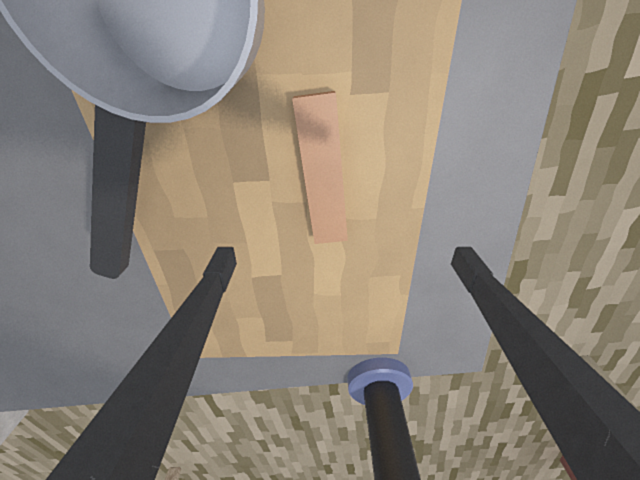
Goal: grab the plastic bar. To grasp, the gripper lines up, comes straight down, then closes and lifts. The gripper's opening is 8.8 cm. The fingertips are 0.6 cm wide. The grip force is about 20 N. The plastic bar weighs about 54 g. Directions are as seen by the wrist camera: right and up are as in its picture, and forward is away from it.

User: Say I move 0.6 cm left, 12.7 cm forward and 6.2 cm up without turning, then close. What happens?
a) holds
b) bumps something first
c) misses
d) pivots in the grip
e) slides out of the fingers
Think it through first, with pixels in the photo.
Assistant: Open fingertips: (272, 174) and (376, 174)
Their height above the table: 1.0 cm
Way in: clear.
The fingers overlap it by 0.5 cm from their tips.
Width at the pads: 3.2 cm
Once gripped, the pads press on it about 5° from head-on.
Weight: about 54 g
Center of mass: (323, 176), 0.3 cm horizontally from the middle of where it's gripped
The pads can hold that.
Answer: a

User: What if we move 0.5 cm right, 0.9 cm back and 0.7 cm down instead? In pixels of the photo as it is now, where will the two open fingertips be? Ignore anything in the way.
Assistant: (241, 274) and (476, 274)

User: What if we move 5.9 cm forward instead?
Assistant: (263, 250) and (408, 250)

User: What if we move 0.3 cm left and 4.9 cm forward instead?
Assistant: (256, 250) and (408, 251)

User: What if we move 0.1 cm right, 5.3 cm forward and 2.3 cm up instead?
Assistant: (263, 211) and (411, 211)

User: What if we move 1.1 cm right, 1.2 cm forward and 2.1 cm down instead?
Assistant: (267, 301) and (464, 301)

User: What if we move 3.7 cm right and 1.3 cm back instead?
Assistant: (328, 256) and (572, 256)

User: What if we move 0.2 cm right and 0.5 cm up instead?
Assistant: (240, 242) and (456, 243)

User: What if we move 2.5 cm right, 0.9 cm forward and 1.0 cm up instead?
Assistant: (298, 231) and (500, 231)
